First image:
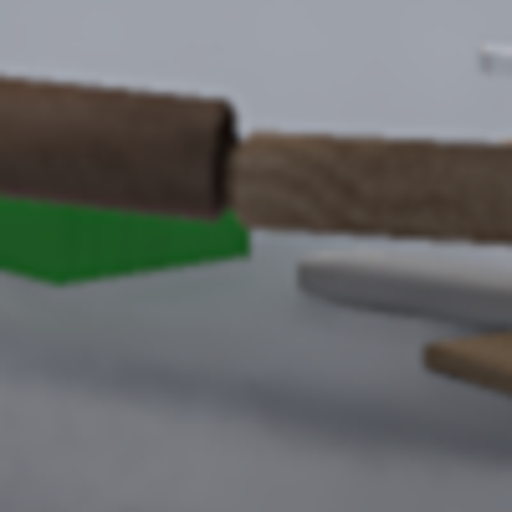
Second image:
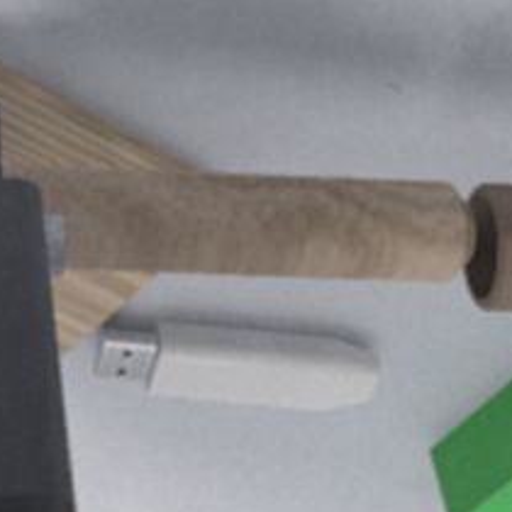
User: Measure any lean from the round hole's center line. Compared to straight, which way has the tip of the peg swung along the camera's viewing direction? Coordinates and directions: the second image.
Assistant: Away from the camera
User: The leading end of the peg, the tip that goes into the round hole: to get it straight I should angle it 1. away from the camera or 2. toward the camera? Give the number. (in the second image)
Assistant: 2
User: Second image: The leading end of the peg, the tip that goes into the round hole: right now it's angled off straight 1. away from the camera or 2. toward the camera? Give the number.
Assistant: 1
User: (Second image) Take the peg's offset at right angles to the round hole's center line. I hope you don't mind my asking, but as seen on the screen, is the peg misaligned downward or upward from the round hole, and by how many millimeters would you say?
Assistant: Upward, 1.4 mm
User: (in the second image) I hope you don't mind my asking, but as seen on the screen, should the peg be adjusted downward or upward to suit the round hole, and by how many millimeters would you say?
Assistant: Downward, 1.4 mm
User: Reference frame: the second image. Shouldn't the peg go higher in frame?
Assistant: No
